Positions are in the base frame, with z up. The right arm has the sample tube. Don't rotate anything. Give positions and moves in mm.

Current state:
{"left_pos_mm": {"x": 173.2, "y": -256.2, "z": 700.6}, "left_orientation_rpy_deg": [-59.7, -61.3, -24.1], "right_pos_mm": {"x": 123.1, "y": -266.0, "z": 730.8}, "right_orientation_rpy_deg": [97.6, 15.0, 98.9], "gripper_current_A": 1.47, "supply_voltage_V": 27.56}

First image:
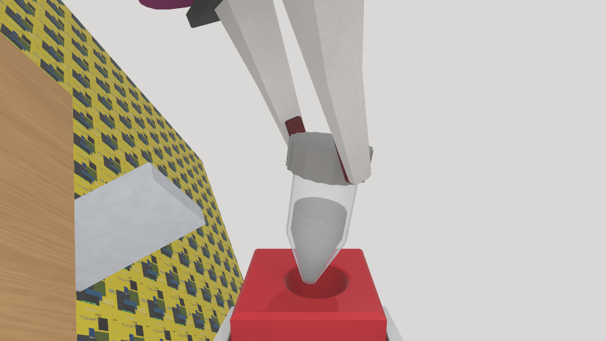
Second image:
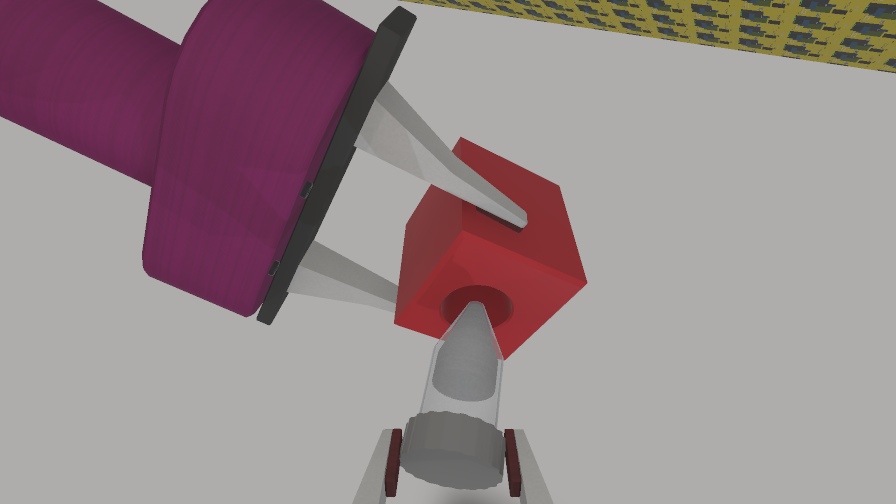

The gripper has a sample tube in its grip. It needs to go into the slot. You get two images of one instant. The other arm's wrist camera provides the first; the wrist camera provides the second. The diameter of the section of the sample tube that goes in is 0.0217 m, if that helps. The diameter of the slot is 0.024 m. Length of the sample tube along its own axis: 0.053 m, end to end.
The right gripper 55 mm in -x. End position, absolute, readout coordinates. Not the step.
{"x": 68.1, "y": -266.0, "z": 730.8}
